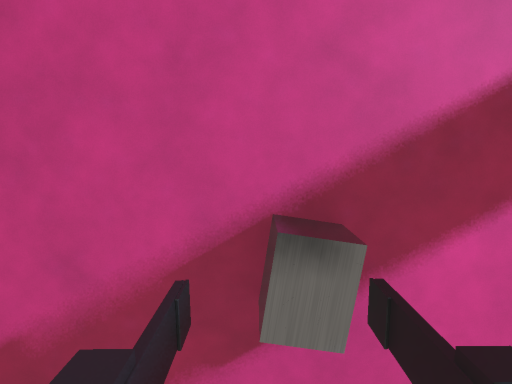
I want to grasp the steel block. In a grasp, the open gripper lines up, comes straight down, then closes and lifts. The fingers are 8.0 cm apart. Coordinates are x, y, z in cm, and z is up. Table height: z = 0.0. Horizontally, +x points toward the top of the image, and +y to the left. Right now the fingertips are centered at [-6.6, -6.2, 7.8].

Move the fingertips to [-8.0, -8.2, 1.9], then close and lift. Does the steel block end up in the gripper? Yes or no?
Yes

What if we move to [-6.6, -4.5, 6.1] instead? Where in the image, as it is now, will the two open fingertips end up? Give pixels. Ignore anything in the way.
[166, 284] and [322, 282]

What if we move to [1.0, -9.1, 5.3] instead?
[254, 134] and [414, 133]

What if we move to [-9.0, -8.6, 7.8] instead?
[245, 352] and [418, 350]

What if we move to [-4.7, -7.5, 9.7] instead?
[211, 281] and [425, 280]

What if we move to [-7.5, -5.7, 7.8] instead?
[179, 322] and [355, 320]

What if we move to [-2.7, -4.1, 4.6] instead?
[163, 203] and [310, 202]
